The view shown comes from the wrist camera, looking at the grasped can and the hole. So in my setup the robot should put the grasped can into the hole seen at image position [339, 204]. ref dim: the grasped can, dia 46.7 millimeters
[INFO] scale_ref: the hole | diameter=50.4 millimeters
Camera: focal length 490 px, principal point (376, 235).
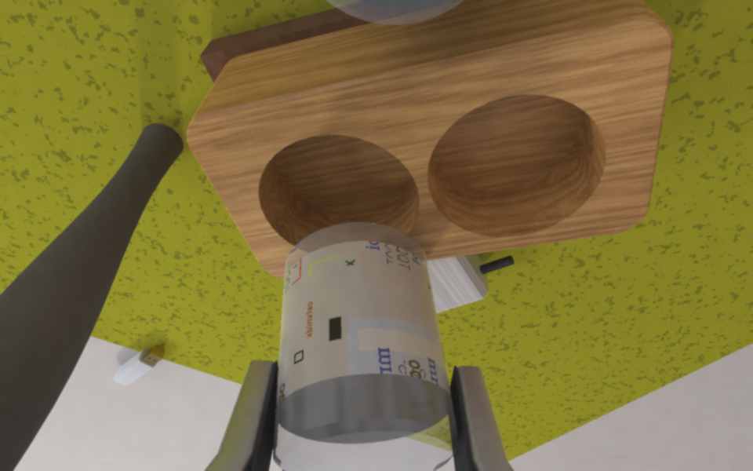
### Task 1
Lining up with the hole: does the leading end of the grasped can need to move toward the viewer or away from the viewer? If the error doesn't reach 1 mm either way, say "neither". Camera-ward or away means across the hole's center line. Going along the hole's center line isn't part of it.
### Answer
toward
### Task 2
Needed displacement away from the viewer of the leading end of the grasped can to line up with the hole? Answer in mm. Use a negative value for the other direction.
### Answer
-20
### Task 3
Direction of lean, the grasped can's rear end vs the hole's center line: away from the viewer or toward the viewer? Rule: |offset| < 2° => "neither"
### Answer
away
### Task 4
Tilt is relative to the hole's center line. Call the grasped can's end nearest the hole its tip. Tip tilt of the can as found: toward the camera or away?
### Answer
As found, the tip is tilted 4° toward the camera.
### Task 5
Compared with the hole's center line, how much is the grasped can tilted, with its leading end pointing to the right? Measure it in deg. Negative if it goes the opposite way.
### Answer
-7
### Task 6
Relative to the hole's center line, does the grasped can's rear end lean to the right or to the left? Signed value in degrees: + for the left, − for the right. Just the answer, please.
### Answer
-7
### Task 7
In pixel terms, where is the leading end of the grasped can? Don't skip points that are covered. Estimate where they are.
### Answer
(356, 265)
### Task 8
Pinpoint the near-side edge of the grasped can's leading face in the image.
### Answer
(364, 222)
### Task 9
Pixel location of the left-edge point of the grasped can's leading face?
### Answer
(291, 264)
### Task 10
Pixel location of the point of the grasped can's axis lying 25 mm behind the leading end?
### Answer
(360, 332)
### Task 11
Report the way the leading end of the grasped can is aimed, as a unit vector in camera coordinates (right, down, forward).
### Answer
[-0.07, -0.75, 0.66]
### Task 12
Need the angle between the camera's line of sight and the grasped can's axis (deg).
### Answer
52
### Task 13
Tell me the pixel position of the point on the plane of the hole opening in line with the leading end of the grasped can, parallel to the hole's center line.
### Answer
(357, 251)
